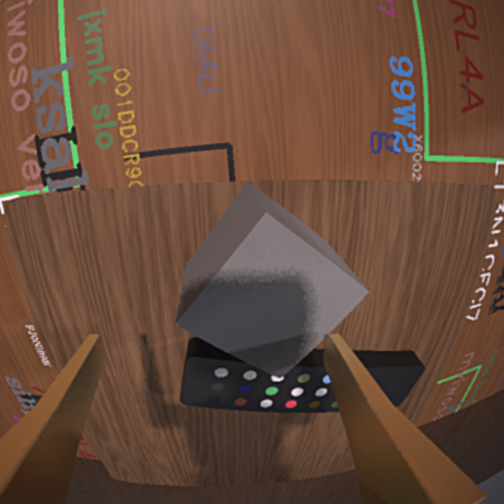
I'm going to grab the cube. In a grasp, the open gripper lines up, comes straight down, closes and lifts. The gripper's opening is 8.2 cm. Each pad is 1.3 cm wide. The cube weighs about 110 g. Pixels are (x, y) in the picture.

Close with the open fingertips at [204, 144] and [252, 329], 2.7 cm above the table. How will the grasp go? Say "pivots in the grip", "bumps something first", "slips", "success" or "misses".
bumps something first
